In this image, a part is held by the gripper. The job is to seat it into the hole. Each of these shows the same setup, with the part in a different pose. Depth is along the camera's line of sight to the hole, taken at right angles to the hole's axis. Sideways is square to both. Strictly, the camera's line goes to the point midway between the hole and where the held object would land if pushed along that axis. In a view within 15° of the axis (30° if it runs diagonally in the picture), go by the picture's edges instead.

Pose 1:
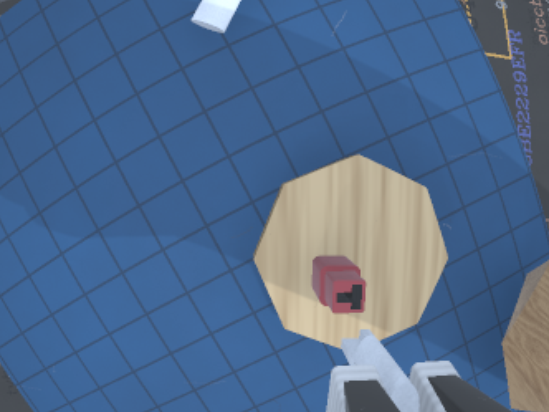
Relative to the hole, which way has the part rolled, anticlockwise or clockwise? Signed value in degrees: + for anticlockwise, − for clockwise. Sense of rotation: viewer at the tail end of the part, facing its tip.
-1
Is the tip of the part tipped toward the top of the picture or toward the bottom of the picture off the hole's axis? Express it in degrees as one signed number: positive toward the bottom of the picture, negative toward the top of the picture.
0
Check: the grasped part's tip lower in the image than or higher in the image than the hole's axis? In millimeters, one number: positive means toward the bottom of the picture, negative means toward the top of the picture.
+4.3
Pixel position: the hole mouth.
[349, 297]
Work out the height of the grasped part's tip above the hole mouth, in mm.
29.0 mm

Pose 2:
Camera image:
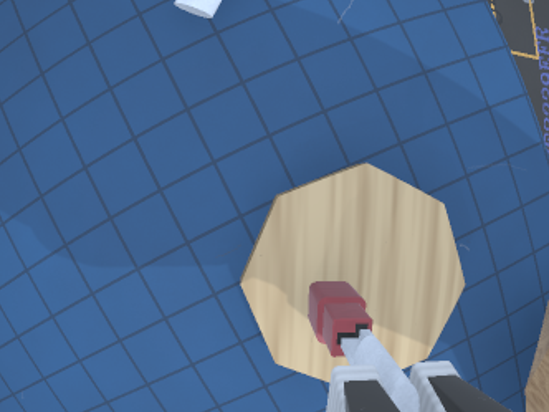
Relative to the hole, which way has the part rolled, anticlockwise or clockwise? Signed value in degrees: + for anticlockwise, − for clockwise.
0
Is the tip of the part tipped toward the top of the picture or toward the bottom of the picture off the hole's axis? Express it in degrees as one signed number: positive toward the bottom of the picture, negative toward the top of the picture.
0
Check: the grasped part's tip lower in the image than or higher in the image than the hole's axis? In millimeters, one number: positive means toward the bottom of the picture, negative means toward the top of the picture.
0.0
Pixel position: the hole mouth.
[352, 338]
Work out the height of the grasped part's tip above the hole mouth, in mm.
2.8 mm

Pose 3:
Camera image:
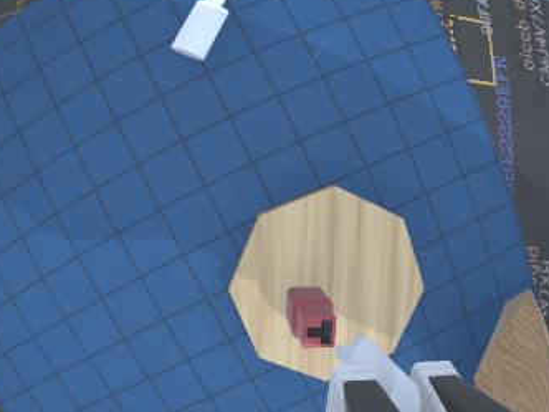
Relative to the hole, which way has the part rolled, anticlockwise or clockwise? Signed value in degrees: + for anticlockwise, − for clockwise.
0
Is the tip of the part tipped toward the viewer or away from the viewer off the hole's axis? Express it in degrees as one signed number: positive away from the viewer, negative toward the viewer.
+1
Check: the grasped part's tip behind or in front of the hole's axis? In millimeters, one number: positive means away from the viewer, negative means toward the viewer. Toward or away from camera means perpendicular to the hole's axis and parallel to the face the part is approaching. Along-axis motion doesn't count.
-3.3
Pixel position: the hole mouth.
[319, 332]
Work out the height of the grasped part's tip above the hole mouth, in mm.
28.6 mm

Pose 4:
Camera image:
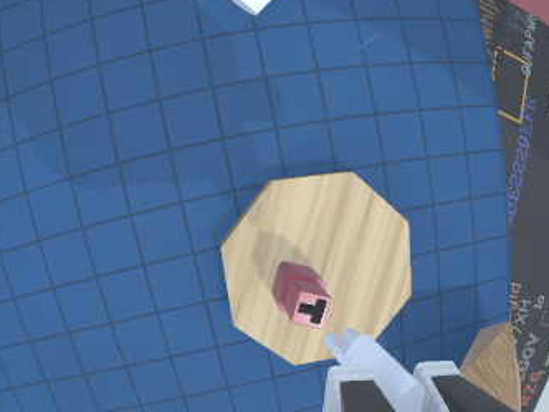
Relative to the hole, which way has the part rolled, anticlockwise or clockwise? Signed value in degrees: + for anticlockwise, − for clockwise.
-1
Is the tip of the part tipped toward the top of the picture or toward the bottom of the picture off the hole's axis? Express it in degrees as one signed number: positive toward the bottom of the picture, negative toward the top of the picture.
-1
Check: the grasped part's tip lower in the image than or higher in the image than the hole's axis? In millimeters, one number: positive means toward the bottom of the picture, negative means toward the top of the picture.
-1.1
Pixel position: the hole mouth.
[311, 310]
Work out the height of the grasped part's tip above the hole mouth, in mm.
26.9 mm
